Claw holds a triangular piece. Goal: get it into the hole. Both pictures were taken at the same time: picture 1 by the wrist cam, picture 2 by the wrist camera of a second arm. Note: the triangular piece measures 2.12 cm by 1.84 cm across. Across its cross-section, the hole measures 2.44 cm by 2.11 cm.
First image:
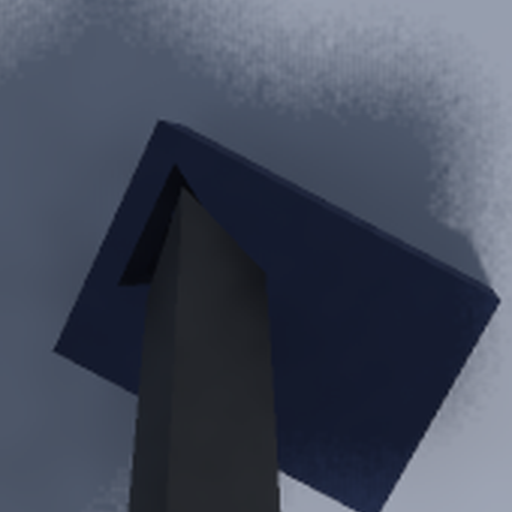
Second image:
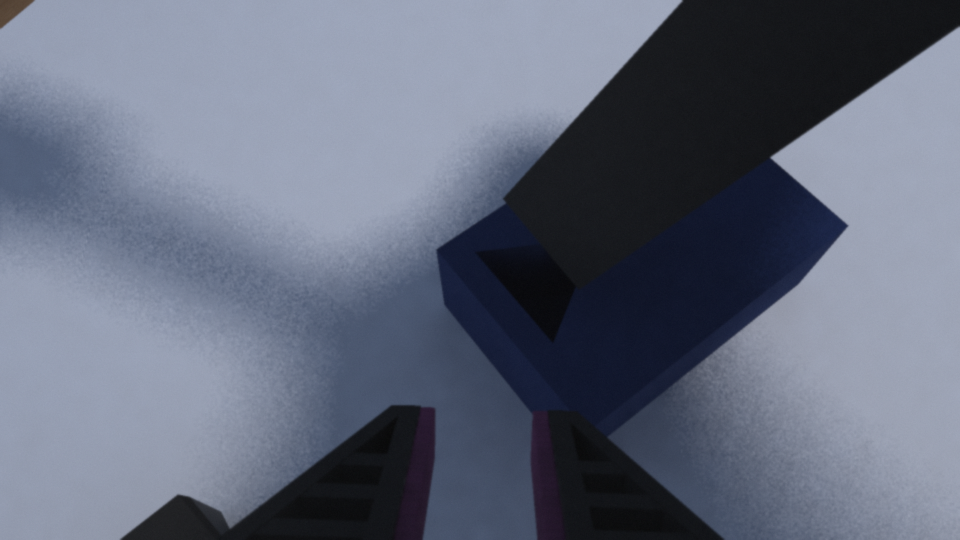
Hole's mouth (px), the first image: (179,243)
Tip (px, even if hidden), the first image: (198,250)
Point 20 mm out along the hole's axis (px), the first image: (160,249)
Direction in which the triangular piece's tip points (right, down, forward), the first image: [0.01, -0.63, 0.77]
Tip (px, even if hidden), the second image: (559,229)
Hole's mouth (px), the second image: (540,276)
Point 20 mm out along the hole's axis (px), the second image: (547,224)
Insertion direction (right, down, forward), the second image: [0.02, 0.45, 0.89]
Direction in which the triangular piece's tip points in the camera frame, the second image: [-0.37, 0.37, 0.85]
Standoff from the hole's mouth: 11 mm
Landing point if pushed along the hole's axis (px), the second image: (554,256)
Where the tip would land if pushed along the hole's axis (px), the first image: (207,247)
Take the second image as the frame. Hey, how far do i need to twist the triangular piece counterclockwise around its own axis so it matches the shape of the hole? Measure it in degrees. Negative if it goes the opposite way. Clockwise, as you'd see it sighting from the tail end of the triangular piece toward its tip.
-7
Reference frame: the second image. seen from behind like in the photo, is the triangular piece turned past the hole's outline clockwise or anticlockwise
anticlockwise
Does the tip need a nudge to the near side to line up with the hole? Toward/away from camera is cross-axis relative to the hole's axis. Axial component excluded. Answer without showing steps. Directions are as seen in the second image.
Yes
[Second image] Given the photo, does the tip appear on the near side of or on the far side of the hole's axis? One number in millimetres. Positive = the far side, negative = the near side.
5
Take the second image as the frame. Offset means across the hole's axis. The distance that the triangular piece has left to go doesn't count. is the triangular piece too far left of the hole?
no
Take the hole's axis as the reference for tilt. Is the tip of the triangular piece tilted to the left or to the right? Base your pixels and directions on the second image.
The tip is tilted to the left.
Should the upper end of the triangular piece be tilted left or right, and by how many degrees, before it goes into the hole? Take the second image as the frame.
Left, 23 degrees
